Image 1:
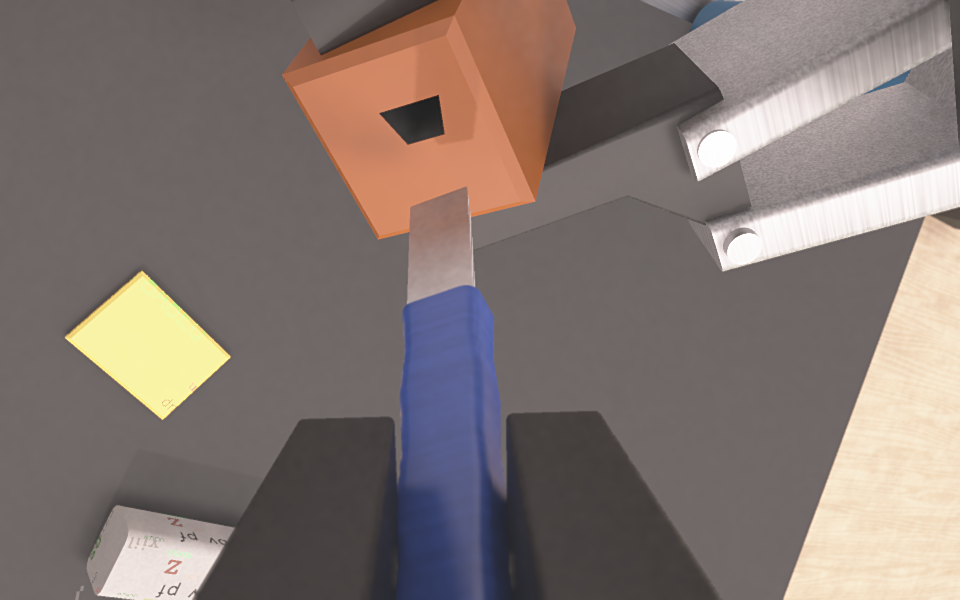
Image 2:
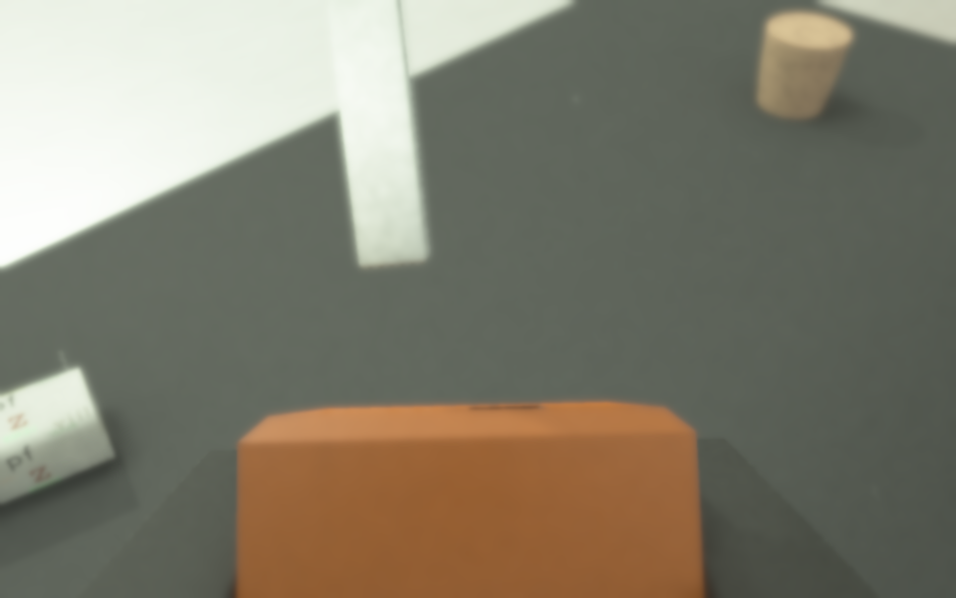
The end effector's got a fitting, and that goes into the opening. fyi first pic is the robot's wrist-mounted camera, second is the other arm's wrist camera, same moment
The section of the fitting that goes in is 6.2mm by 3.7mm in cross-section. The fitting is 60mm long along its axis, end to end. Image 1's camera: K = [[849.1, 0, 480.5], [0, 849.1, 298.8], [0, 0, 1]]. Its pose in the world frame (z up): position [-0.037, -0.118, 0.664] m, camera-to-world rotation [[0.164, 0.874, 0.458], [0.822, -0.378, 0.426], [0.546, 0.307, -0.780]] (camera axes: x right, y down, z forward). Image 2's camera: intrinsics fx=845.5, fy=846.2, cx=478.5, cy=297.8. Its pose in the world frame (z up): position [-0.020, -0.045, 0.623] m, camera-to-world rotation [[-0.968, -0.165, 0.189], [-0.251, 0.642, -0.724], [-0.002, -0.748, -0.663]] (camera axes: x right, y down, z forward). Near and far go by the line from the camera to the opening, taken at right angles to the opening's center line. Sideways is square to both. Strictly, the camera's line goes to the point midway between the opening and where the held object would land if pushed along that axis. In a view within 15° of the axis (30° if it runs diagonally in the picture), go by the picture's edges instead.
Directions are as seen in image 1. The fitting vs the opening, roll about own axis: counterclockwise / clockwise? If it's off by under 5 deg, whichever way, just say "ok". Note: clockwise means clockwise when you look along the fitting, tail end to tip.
ok
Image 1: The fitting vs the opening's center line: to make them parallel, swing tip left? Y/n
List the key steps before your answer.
Tip at (445, 209)
30 mm back along its center line: (451, 444)
If it were straight, that would be at (362, 438)
The difference has a component of 83.3 px right
At about 13.21 px/mm, that's 83.3 / 13.21 = 6.3 mm
Its tail end leans asin(6.3 / 30) = 12° that way, so its tip points left
Answer: no
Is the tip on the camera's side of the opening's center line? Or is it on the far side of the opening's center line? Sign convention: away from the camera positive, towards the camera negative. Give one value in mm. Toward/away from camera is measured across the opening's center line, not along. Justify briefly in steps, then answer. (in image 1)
Image 1: tip at (445, 209), opening at (417, 122)
Image 2: tip at (396, 262), opening at (506, 408)
Let g be the gap along the axis, d the offset away from image 1's camera, and s the offset to the right in image 1
s ≈ 6.2 mm
In image 1 it looks 6.6 mm out along the axis: 0.55 g + 0.83 d - 0.05 s = 6.6
In image 2 it looks 8.4 mm out along the axis: 1.0 g + 0.02 d - 0.02 s = 8.4
Solving: g = 8.5 mm, d = 2.7 mm
Answer: 2.7
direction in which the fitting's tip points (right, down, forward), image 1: [-0.04, -0.67, 0.74]
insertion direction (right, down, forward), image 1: [0.18, -0.66, 0.73]
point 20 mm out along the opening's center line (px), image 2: (498, 81)
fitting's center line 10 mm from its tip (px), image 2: (375, 85)
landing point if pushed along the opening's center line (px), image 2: (398, 411)
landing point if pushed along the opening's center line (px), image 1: (462, 164)
